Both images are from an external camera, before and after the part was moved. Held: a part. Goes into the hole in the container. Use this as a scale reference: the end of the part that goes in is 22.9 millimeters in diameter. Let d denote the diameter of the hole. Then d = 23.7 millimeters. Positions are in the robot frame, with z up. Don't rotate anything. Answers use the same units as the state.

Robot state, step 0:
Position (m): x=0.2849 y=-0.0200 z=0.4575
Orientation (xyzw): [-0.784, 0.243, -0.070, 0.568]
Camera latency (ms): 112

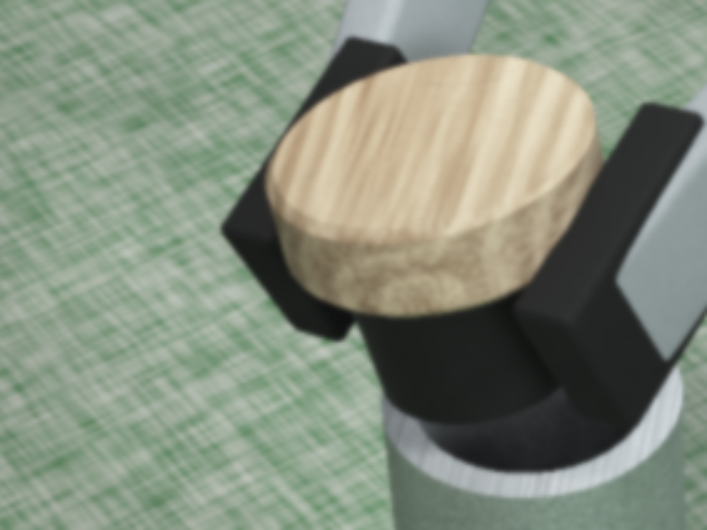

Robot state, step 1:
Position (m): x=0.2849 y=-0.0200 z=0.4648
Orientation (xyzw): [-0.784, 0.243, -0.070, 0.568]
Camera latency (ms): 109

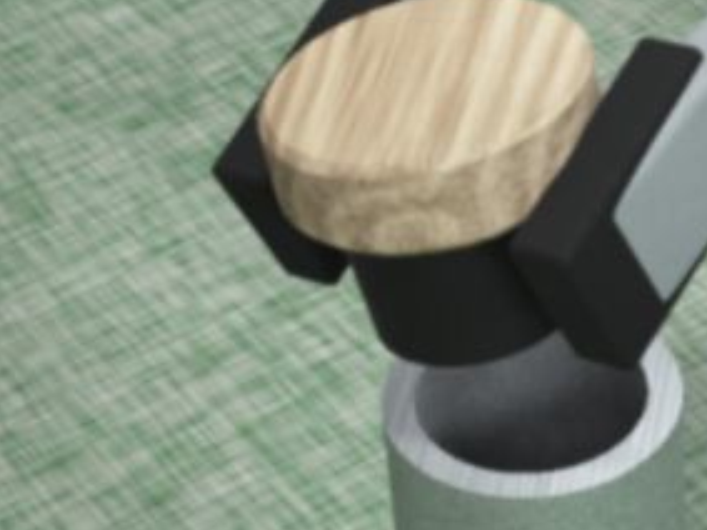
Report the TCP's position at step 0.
x=0.2849 y=-0.0200 z=0.4575
